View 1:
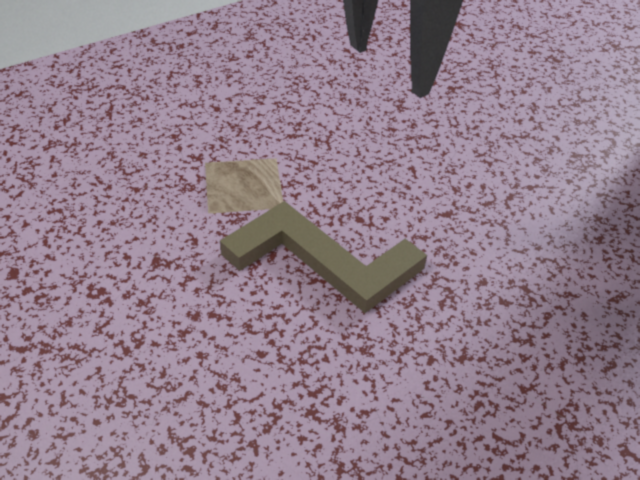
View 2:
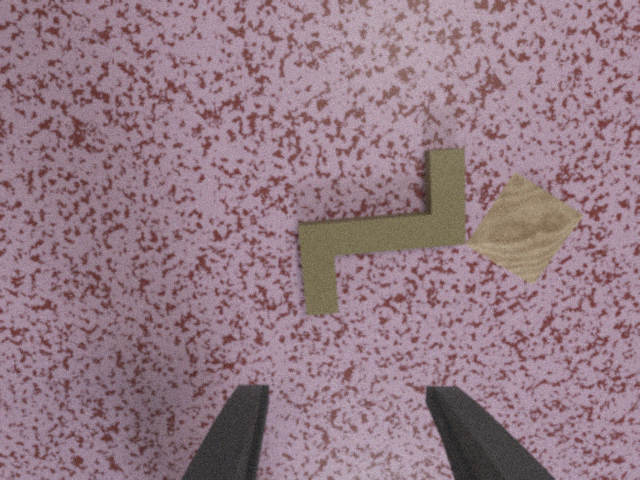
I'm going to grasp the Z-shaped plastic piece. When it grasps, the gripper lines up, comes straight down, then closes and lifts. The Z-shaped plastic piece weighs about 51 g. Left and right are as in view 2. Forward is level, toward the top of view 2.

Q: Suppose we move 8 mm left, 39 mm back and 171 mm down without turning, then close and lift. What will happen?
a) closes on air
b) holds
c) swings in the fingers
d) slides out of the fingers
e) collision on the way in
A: b
